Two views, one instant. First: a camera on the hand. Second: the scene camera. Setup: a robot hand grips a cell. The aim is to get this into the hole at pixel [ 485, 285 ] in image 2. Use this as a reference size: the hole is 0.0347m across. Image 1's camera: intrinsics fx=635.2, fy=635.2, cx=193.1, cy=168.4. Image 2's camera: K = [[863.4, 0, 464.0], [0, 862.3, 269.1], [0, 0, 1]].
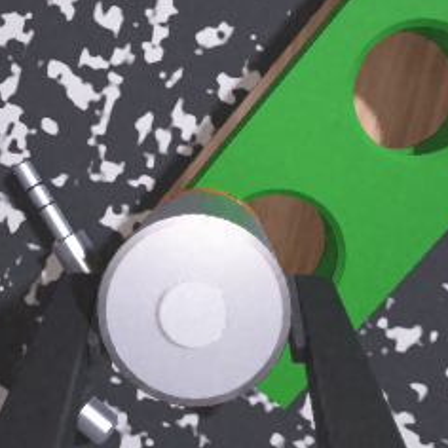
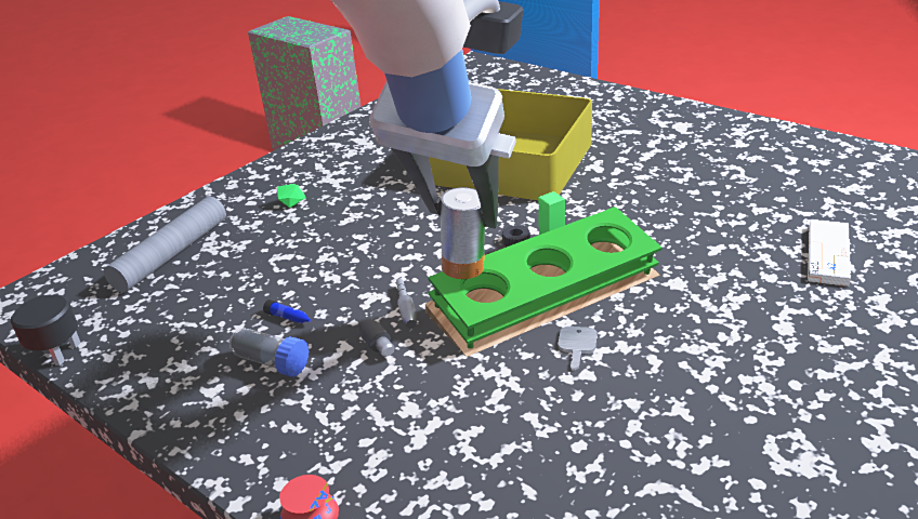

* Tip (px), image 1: (204, 249)
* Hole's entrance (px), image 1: (276, 257)
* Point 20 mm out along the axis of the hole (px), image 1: (286, 280)
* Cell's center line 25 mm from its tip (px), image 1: (200, 268)
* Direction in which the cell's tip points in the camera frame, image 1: [0.04, -0.04, 1.00]
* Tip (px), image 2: (462, 267)
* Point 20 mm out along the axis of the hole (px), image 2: (485, 266)
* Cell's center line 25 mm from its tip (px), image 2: (462, 239)
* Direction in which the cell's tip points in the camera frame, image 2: [-0.01, 0.81, 0.58]
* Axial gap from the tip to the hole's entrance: 8.9 mm
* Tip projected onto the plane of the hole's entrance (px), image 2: (462, 275)
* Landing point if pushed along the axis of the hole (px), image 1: (203, 241)
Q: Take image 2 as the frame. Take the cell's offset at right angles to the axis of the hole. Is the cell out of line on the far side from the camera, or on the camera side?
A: On the far side from the camera, 10.9 mm.
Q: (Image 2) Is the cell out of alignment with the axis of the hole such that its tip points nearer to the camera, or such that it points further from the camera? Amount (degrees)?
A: Nearer, 6 degrees
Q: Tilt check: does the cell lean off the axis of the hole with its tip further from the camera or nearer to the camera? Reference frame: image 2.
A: Nearer
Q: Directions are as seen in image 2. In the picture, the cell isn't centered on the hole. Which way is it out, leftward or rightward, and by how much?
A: Leftward, 17.7 mm
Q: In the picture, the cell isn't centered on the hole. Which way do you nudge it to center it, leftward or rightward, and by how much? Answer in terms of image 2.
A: Rightward, 17.7 mm
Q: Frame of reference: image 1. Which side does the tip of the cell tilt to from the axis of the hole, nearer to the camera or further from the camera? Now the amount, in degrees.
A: Further, 6 degrees
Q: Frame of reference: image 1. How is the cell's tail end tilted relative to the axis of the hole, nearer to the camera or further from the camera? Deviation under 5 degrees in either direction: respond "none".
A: Nearer
